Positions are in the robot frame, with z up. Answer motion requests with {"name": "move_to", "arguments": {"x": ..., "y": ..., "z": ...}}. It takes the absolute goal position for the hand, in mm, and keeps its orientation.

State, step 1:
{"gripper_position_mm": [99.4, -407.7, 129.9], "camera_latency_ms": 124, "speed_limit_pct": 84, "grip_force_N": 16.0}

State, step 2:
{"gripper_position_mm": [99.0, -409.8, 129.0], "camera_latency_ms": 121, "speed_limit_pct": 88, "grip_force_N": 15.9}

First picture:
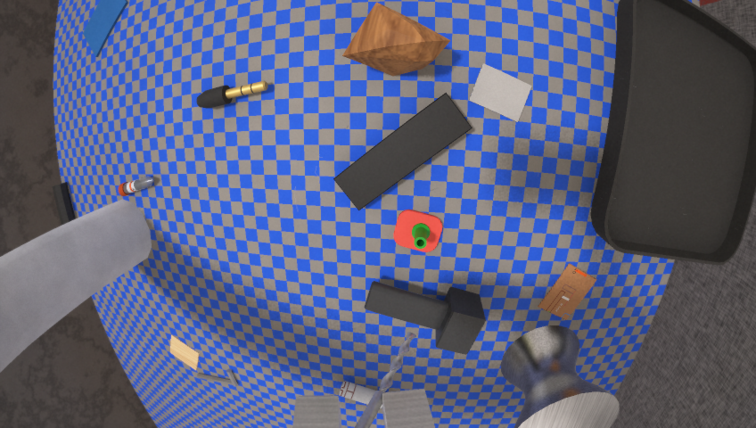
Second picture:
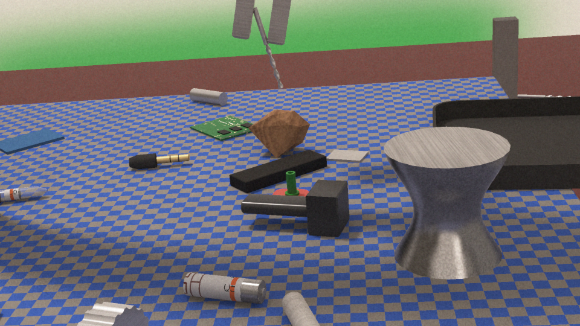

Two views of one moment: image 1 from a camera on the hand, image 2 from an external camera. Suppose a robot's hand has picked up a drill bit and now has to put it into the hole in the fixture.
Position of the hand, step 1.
[99.4, -407.7, 129.9]
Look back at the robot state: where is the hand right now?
[99.0, -409.8, 129.0]
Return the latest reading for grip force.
15.9 N
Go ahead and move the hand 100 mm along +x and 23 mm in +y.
{"name": "move_to", "arguments": {"x": 199.0, "y": -386.8, "z": 129.0}}
